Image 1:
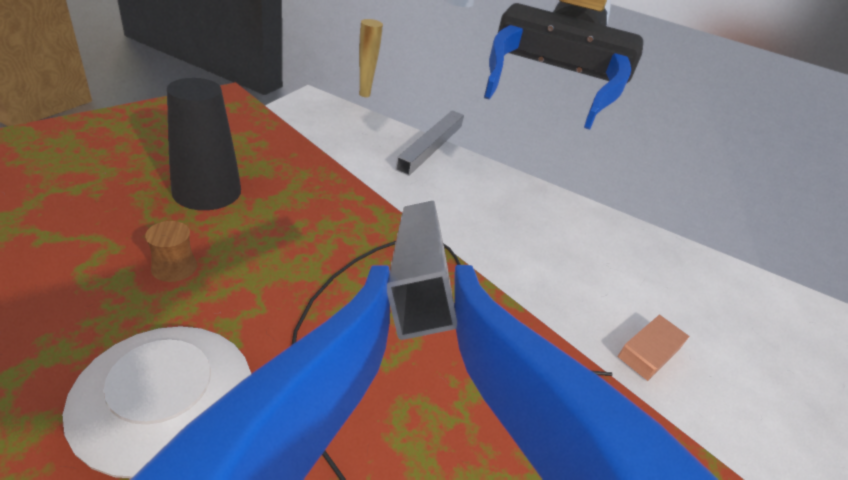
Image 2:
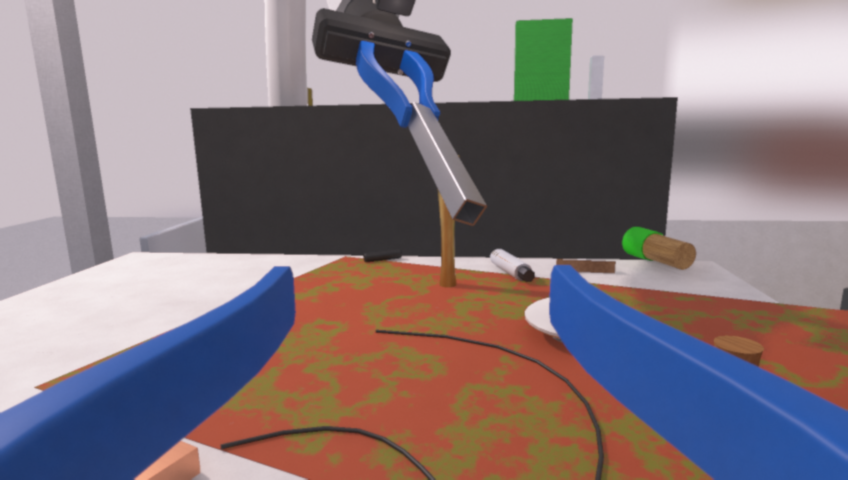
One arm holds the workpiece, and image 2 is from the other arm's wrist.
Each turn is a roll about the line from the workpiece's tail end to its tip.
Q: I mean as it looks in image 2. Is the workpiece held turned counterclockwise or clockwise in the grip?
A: clockwise

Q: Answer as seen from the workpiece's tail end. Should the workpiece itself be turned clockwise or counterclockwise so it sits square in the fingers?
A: clockwise

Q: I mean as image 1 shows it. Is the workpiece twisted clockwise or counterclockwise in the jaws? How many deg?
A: counterclockwise, 12°
